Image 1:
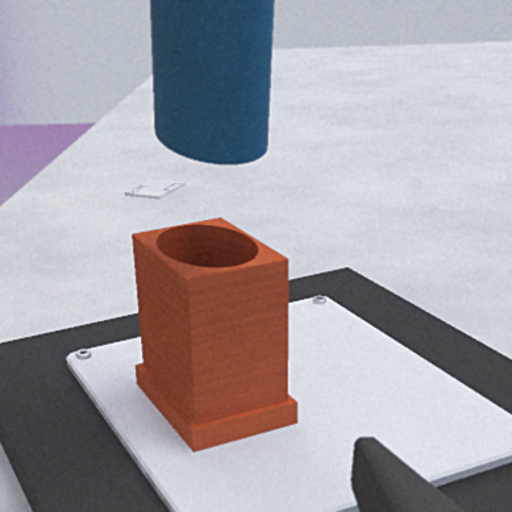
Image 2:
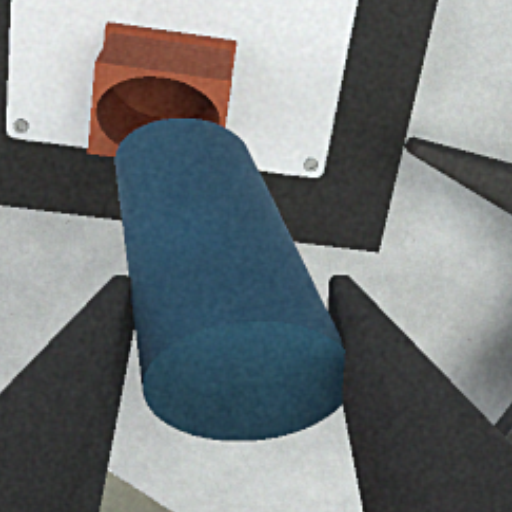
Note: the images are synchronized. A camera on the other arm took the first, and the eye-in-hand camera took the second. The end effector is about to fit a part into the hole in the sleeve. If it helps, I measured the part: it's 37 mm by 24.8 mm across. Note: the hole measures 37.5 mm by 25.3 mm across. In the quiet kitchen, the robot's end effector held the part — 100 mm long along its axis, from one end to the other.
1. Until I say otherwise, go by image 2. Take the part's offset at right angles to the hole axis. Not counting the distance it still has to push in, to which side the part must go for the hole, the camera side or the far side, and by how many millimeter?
To the camera side, 1.3 mm.

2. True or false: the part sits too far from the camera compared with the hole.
True

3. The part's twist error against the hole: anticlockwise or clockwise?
The twist error is anticlockwise.

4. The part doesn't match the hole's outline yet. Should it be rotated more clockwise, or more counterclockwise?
It should be rotated more clockwise.

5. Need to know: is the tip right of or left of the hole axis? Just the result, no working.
Right

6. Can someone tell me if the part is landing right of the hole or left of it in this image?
It's landing right of it.

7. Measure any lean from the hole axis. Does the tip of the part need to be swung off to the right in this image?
Yes.

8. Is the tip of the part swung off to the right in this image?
No.

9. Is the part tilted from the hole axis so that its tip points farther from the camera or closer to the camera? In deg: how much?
Closer, 1°

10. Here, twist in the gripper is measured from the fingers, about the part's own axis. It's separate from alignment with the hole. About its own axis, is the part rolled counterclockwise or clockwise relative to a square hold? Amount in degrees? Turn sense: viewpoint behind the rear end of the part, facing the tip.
Clockwise, 7°
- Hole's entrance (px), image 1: [206, 244]
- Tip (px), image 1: [209, 136]
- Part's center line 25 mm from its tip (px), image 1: [210, 29]
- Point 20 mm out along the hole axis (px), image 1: [202, 170]
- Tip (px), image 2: [184, 161]
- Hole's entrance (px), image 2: [158, 118]
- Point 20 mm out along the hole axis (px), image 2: [154, 139]
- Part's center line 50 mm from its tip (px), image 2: [210, 247]
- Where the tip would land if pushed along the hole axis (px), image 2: [187, 127]
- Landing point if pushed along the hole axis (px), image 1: [214, 255]
